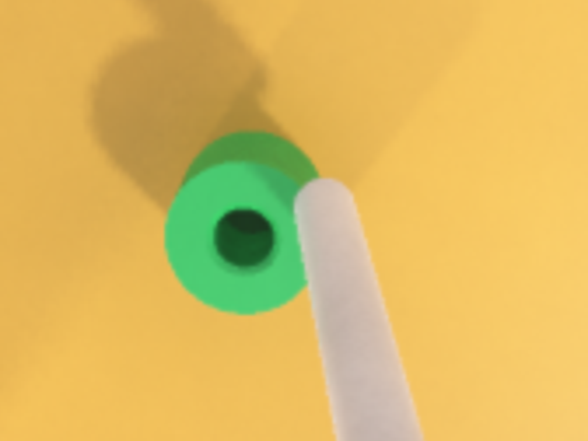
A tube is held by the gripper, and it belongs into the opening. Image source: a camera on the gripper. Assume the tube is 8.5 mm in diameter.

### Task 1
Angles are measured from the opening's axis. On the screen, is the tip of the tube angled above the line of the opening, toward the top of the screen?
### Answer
Yes

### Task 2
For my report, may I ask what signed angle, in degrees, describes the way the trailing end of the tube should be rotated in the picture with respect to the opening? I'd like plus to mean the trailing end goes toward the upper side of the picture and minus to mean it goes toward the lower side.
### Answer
+4.3°

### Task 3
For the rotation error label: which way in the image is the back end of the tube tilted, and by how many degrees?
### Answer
Right, 5.2°

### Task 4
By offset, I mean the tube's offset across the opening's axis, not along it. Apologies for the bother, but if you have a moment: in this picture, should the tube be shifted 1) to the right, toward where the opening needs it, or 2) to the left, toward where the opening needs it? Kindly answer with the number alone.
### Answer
2

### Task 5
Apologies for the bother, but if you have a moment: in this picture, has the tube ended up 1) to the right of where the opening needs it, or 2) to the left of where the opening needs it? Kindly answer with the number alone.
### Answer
1

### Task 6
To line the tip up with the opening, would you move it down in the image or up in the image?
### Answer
down

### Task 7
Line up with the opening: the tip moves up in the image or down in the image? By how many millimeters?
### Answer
5 mm down
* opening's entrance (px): [243, 239]
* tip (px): [324, 207]
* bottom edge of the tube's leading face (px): [325, 236]
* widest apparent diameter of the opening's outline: 62 px
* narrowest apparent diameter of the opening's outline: 59 px
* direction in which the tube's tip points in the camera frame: [-0.14, -0.39, 0.91]
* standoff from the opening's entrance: 1 mm
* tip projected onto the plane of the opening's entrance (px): [324, 206]
